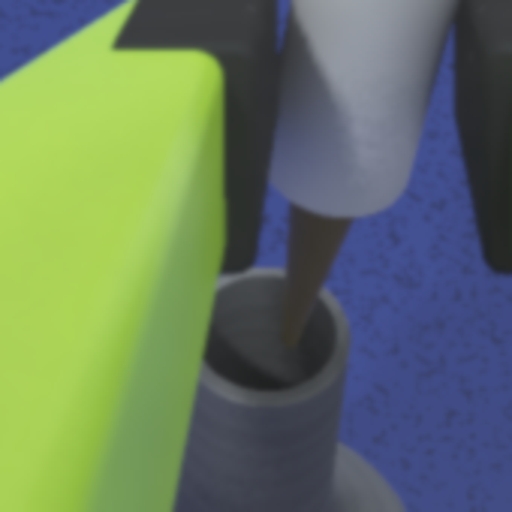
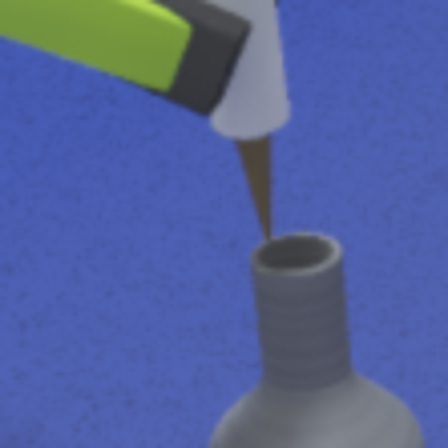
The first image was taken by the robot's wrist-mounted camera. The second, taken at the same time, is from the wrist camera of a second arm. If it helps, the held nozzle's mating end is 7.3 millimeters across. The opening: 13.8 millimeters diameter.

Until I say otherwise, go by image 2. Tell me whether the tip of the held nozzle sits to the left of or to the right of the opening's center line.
left
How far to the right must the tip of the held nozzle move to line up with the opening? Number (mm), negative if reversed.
+4.5
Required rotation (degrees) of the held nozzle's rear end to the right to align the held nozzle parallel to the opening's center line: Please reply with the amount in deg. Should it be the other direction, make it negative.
+2
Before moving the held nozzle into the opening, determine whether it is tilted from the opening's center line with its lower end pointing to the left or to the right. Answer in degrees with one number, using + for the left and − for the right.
-2
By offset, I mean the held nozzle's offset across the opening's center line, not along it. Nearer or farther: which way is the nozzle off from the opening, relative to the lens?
Nearer
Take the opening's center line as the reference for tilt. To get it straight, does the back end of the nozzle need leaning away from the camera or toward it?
Away from the camera
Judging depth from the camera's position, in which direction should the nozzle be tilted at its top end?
Away from the camera's position
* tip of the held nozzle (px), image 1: (289, 341)
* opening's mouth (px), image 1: (266, 331)
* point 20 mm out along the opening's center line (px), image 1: (278, 183)
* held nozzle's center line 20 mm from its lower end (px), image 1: (326, 190)
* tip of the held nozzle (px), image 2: (267, 238)
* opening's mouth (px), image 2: (295, 252)
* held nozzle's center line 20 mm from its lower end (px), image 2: (253, 138)
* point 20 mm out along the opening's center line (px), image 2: (285, 149)
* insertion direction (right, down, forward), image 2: [0.10, 0.89, 0.45]
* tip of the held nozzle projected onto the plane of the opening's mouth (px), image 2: (270, 257)
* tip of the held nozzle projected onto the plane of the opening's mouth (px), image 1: (286, 368)
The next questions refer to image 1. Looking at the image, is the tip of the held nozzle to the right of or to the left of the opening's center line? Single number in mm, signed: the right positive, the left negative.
+2.3
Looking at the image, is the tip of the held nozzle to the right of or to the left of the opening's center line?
right
